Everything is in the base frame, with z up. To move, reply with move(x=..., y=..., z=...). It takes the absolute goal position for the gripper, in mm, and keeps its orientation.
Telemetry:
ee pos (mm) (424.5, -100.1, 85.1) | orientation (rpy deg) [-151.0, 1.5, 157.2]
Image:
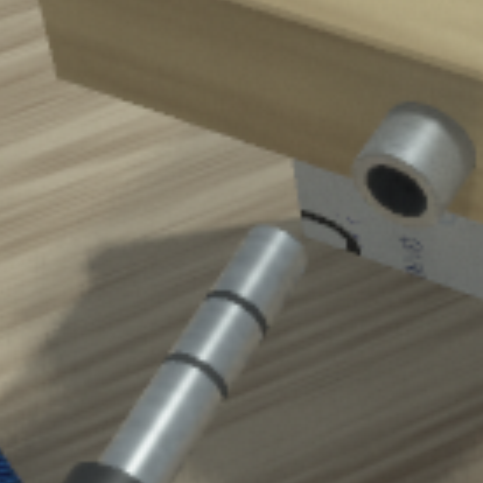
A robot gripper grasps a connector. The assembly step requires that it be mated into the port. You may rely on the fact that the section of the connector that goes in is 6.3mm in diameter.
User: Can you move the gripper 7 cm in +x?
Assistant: move(x=494.5, y=-100.1, z=85.1)
